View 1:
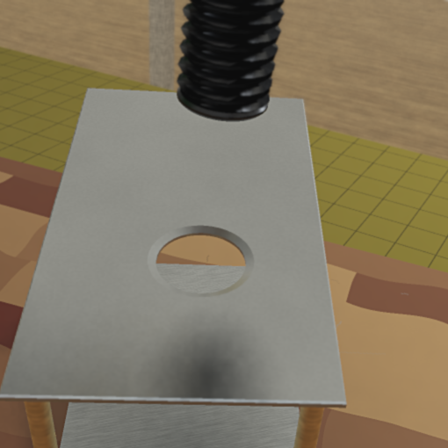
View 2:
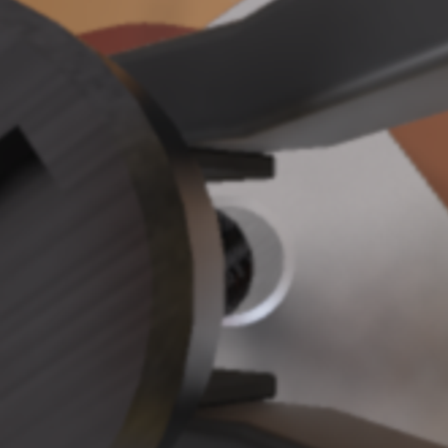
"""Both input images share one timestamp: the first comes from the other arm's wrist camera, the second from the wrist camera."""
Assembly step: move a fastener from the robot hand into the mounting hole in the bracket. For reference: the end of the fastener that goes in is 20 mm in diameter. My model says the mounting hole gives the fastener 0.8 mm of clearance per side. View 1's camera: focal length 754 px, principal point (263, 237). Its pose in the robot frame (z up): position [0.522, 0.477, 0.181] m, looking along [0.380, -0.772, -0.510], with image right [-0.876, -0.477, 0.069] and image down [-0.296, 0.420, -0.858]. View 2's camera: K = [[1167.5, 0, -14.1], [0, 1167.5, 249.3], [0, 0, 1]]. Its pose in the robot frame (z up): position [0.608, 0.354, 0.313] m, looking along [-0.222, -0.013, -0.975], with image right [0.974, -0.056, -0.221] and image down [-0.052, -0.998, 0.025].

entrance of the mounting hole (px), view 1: (201, 259)
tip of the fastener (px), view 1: (222, 101)
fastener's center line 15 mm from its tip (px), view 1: (230, 32)
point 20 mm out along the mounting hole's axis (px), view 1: (203, 192)
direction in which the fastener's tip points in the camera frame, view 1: [-0.14, 0.81, 0.57]
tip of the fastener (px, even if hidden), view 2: (193, 265)
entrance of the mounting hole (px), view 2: (226, 260)
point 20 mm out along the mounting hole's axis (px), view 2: (213, 248)
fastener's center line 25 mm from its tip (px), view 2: (165, 267)
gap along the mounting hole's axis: 41 mm
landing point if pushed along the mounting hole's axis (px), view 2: (223, 287)
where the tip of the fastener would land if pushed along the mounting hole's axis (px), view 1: (215, 248)
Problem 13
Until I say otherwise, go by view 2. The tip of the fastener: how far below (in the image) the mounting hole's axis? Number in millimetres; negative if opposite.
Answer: 5
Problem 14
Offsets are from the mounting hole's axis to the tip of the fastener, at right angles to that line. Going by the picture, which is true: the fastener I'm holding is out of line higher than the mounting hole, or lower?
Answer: lower
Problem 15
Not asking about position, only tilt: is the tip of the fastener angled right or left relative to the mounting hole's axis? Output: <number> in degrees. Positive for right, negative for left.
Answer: 0.9
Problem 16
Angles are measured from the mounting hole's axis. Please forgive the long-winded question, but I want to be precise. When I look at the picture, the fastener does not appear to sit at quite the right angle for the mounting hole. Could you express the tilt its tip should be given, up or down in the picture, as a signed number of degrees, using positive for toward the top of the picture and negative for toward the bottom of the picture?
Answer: -6.4°
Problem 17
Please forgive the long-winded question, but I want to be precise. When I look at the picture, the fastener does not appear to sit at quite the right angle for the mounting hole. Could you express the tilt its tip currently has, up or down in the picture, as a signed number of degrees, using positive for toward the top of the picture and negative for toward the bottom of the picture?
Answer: +6.4°
